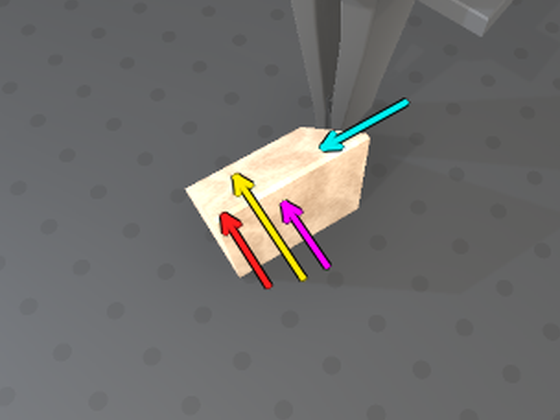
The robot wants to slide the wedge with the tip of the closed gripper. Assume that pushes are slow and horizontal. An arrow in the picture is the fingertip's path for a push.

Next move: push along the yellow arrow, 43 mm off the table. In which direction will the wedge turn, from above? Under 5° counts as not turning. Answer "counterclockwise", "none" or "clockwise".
clockwise

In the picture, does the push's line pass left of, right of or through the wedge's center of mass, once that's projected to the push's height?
Left of it

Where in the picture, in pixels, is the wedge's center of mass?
(277, 192)

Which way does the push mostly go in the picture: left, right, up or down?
up
